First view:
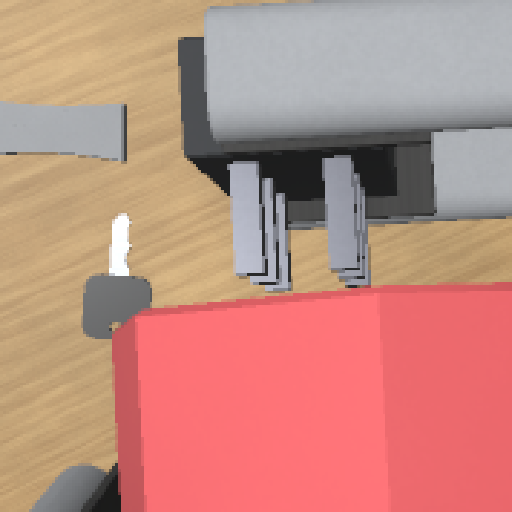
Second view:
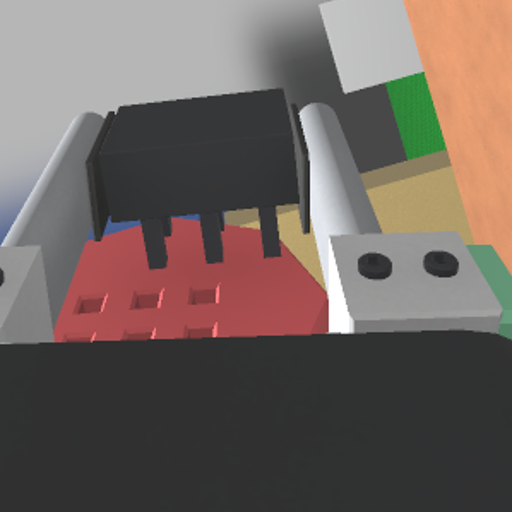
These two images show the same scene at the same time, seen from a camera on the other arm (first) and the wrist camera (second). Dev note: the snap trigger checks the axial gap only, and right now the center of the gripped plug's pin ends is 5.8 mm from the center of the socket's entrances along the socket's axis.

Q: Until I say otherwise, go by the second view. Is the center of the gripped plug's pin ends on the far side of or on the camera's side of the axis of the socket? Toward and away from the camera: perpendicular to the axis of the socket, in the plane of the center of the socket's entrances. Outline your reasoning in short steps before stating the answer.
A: The second view: leading end at (215, 242), socket at (142, 317)
The first view: leading end at (309, 280), socket at (419, 308)
Let g be the gap along the axis, d the offset away from the second view's camera, and s the offset to the right in the second view
s ≈ 17.5 mm
In the second view it looks 11.4 mm out along the axis: 0.8 g + 0.59 d - 0.04 s = 11.4
In the first view it looks -15.1 mm across the axis (right is positive): -0.99 d - 0.15 s = -15.1
Solving: g = 5.8 mm, d = 12.6 mm
Final answer: far side
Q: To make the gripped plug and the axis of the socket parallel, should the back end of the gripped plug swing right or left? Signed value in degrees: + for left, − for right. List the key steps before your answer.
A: Leading end at (215, 242)
20 mm back along its center line: (203, 159)
If it were straight, that would be at (203, 159)
The difference has a component of 0.0 px left
At about 4.77 px/mm, that's 0.0 / 4.77 = 0.0 mm
Its back end leans asin(0.0 / 20) = 0° that way
Final answer: 0
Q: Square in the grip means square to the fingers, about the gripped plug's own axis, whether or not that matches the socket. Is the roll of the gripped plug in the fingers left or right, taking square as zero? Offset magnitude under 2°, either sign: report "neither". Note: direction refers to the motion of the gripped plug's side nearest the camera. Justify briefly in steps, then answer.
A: Across its leading end, its midline runs from (153, 248) to (278, 235)
Square in the fingers, that would run from (153, 248) to (278, 235)
So it's rolled about 0°
Final answer: neither
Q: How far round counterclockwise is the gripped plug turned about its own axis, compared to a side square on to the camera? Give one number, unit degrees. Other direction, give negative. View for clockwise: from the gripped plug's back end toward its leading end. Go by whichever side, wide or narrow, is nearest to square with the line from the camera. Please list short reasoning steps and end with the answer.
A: Across its leading end, its midline runs from (153, 248) to (278, 235)
Square to the camera, that would run from (152, 252) to (278, 232)
So it's rolled about 6° clockwise
Final answer: -6
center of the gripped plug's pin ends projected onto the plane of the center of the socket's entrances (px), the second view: (219, 264)
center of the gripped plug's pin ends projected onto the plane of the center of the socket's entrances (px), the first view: (311, 322)
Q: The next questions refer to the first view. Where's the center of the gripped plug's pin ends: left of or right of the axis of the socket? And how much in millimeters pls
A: left, 14.4 mm
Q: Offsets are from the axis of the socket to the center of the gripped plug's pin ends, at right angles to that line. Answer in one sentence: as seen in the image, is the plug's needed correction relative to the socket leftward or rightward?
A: Its needed correction is rightward.
